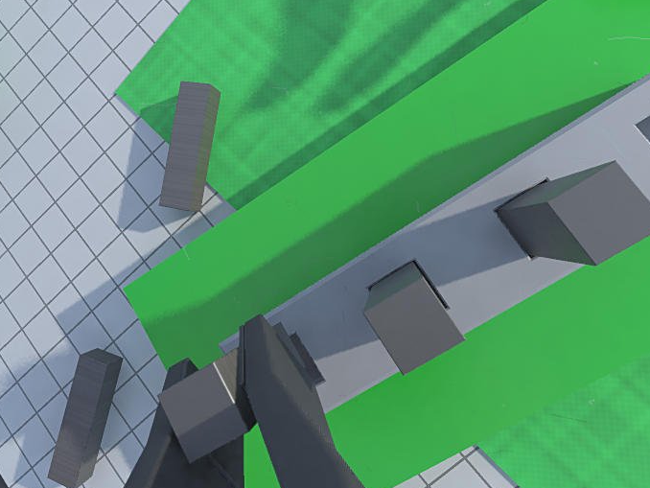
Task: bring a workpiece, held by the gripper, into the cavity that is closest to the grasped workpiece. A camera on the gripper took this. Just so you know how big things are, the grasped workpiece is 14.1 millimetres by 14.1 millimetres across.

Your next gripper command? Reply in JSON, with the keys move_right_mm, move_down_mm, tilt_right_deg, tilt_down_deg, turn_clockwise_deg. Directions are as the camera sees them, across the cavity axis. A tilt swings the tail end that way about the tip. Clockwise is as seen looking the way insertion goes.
{"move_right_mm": 3.6, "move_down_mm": 4.8, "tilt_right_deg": 2, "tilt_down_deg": 1, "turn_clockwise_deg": -1}
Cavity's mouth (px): (287, 369)
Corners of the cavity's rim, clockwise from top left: (252, 359), (294, 332), (323, 380), (279, 406)
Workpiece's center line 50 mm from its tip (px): (211, 405)
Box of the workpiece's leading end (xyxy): [241, 321, 305, 388]
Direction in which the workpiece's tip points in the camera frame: [0.31, 0.11, 0.95]
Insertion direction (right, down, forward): [0.28, 0.09, 0.96]
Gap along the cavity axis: 3.6 mm
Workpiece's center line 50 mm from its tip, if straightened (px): (218, 410)
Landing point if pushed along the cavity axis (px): (275, 352)
